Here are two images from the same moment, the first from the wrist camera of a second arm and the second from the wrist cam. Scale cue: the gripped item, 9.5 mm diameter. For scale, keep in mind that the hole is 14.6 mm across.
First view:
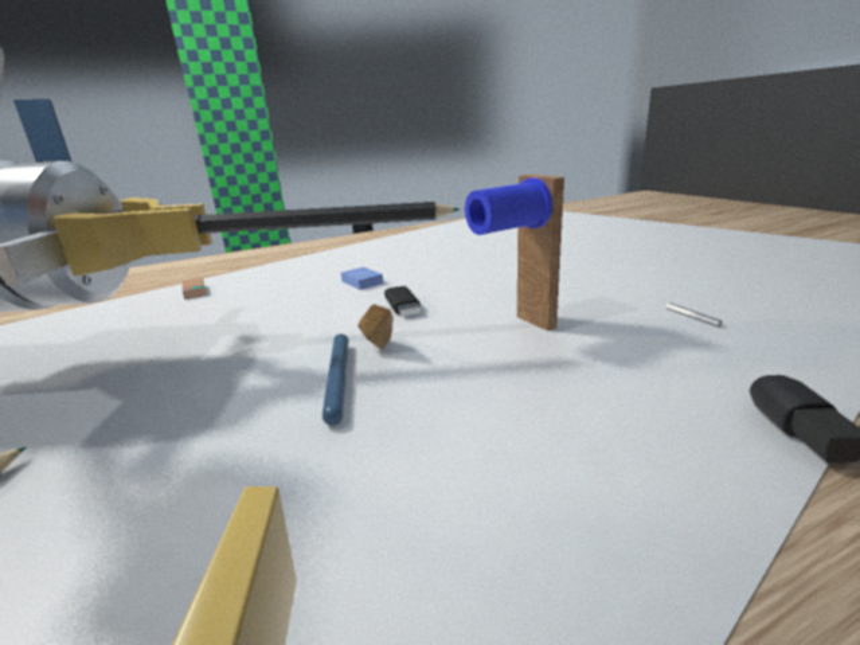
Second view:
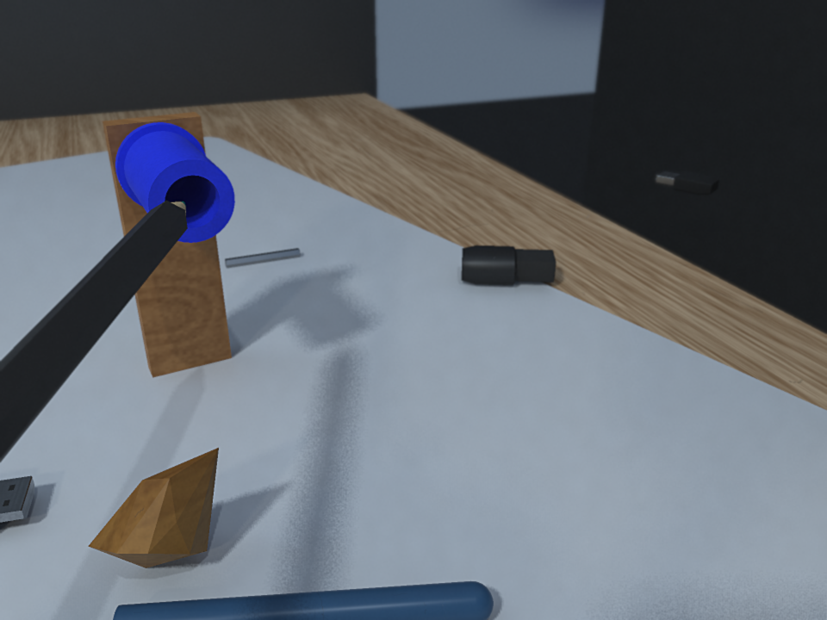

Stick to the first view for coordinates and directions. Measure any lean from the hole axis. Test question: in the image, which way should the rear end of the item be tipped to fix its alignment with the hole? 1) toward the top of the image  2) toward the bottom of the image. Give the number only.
2
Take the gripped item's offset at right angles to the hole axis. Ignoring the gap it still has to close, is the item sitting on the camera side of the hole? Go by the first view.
No
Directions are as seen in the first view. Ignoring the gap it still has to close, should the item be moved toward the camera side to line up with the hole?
Yes
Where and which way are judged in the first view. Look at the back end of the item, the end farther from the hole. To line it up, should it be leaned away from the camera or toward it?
Toward it
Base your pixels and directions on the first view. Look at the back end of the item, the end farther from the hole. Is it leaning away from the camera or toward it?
Away
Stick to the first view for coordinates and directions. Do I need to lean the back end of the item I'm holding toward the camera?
Yes.
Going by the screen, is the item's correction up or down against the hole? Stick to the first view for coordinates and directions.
The correction is down on the screen.
